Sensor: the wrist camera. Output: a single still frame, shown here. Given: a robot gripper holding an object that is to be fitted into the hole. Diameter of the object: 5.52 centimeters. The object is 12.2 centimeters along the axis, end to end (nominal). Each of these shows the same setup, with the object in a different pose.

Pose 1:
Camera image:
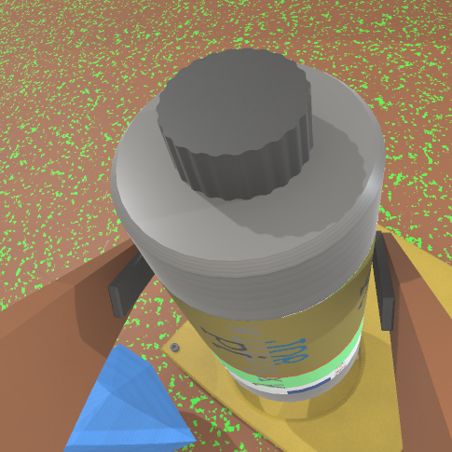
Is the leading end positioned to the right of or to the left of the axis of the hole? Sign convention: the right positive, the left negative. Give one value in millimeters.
0.0
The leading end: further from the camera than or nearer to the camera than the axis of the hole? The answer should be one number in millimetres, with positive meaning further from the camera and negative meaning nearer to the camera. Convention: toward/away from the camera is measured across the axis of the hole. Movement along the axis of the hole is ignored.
0.0
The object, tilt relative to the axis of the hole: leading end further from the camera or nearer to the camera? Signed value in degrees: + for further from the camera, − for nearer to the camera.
0
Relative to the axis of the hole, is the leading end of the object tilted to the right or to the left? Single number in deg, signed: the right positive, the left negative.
0

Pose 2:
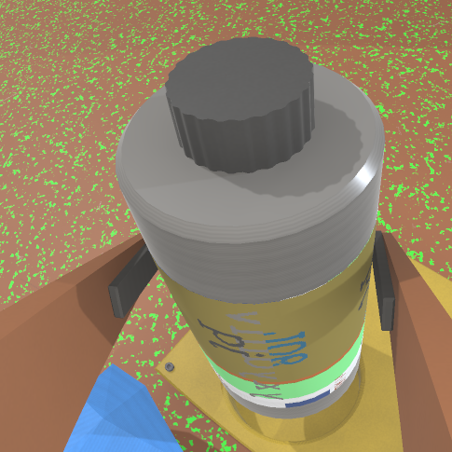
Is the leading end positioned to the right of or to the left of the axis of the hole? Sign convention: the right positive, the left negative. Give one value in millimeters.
1.1
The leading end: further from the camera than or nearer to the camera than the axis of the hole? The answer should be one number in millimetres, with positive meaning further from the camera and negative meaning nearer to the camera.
2.4
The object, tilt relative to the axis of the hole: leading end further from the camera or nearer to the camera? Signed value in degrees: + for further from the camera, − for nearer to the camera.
-6
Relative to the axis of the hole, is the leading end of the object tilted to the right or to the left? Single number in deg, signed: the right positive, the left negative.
-2
